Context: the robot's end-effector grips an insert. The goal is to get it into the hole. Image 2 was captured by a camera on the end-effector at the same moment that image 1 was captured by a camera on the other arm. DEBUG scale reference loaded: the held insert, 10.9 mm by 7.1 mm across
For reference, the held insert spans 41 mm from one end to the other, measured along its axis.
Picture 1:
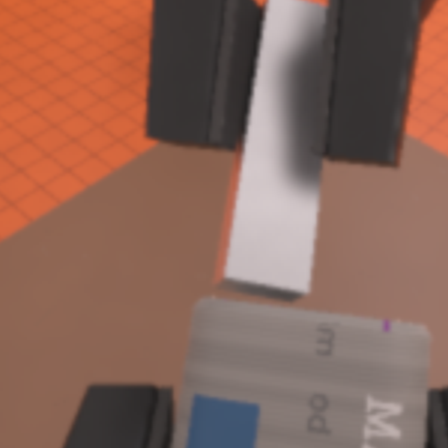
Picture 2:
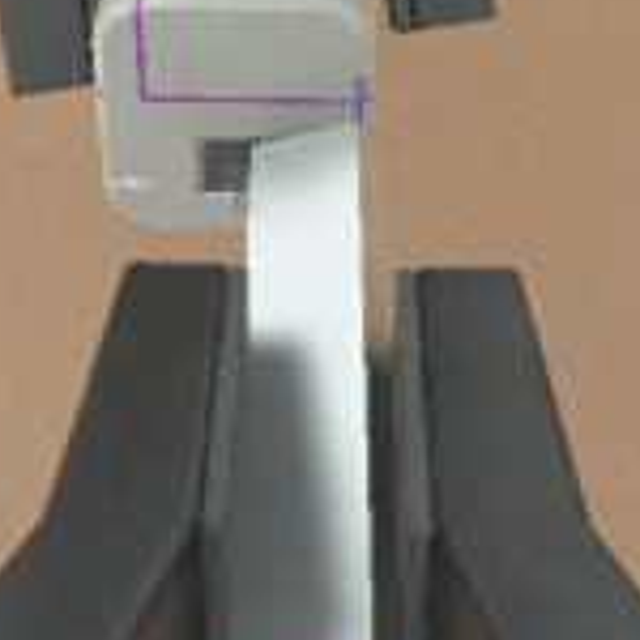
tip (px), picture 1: (259, 291)
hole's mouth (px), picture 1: (309, 310)
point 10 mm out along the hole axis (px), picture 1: (317, 231)
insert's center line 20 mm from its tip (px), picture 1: (279, 143)
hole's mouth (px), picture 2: (257, 169)
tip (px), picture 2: (317, 151)
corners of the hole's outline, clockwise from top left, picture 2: (199, 141), (314, 143), (313, 197), (201, 195)
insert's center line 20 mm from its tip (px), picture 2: (318, 365)
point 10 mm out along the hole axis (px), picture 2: (250, 255)
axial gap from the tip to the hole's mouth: 1 mm
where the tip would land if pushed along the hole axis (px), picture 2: (318, 139)
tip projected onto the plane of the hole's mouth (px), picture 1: (258, 303)
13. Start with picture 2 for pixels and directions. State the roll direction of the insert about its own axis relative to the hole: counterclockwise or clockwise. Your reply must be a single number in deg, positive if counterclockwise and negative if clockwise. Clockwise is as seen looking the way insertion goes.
23
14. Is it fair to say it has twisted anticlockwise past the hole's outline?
Yes
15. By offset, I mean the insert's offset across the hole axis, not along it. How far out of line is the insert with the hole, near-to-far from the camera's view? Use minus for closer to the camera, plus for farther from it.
-4 mm
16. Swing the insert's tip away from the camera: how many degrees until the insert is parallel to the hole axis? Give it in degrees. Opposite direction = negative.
10
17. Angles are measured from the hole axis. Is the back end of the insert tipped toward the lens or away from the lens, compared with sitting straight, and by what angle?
Away from the lens, 10°
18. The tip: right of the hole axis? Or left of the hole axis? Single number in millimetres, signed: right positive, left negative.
6
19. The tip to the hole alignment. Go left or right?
left
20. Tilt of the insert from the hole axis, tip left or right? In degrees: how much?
2° left
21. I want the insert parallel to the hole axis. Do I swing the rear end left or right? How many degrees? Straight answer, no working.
2° left
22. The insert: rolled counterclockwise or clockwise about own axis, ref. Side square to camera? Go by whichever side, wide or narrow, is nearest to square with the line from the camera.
counterclockwise
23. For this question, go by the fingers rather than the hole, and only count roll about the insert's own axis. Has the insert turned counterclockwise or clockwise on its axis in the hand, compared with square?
counterclockwise
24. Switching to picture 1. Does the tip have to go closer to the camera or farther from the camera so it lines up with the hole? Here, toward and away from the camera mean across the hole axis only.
farther
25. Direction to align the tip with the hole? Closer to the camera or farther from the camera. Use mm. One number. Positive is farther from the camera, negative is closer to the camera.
3
